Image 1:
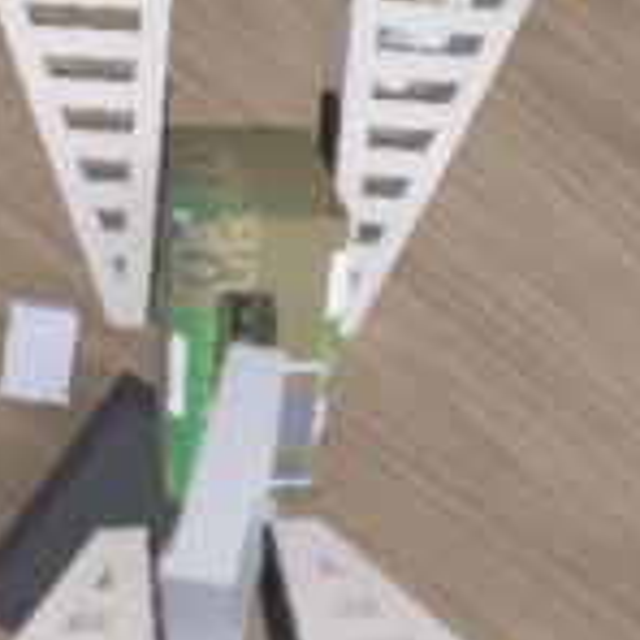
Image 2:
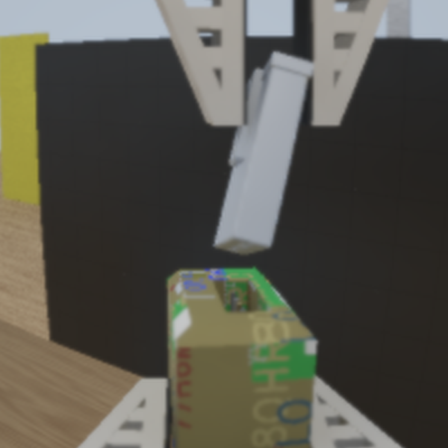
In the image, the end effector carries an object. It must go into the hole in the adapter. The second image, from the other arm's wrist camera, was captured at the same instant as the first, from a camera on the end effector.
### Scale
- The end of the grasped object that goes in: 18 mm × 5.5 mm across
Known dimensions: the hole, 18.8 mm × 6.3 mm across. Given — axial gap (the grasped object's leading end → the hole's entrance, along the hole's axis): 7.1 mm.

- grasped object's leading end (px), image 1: [252, 409]
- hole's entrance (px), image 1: [243, 372]
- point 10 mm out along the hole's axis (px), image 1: [255, 428]
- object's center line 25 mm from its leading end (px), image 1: [197, 623]
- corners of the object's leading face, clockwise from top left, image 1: [229, 340], [287, 349], [272, 470], [220, 461]
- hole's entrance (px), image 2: [239, 293]
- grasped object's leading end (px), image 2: [239, 247]
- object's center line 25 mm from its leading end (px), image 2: [275, 91]
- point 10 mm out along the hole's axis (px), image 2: [239, 227]
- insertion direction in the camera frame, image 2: [0.01, 1.00, 0.07]
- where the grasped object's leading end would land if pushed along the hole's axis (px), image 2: [239, 294]
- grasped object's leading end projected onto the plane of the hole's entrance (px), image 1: [243, 370]
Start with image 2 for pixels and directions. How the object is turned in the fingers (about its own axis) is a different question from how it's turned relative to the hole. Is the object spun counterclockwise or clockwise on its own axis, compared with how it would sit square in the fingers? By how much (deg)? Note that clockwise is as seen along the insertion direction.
clockwise, 0.3°
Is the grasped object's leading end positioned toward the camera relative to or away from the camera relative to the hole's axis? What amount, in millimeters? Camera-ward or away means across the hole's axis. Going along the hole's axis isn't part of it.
toward, 0.2 mm
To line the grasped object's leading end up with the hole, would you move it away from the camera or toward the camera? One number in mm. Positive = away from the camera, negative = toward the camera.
+0.2
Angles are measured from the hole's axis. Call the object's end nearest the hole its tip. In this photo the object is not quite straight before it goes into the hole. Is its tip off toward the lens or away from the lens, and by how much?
Toward the lens, 17.0°
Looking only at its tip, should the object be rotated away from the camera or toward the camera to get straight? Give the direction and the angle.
Away from the camera, 17.0°
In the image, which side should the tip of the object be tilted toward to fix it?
Right
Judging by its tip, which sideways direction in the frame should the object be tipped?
Right
